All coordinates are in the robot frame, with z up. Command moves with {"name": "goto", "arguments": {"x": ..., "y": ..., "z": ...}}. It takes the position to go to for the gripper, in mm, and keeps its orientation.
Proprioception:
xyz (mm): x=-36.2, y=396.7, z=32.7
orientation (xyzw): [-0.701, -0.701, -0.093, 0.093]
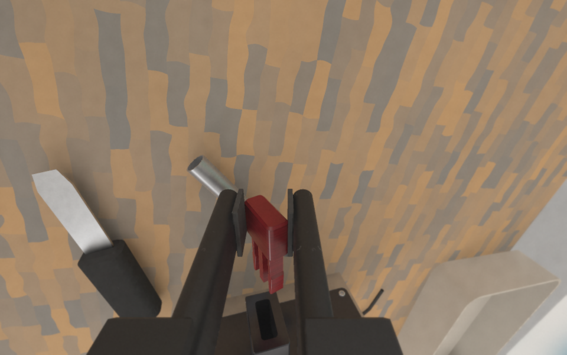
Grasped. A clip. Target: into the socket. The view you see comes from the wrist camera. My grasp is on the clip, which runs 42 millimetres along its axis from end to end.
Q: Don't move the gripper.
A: {"name": "goto", "arguments": {"x": -36.2, "y": 396.7, "z": 32.7}}

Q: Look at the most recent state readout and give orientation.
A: [-0.701, -0.701, -0.093, 0.093]
